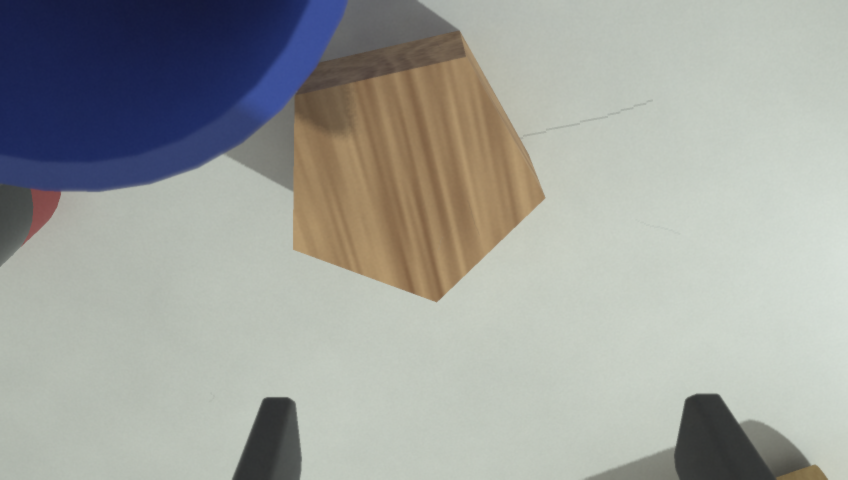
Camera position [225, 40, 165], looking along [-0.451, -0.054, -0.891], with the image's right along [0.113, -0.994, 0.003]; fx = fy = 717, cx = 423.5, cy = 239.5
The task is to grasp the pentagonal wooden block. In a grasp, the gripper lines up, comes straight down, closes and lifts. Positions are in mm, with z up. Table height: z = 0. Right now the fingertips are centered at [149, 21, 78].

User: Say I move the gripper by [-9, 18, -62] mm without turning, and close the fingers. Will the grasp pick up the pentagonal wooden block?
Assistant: No
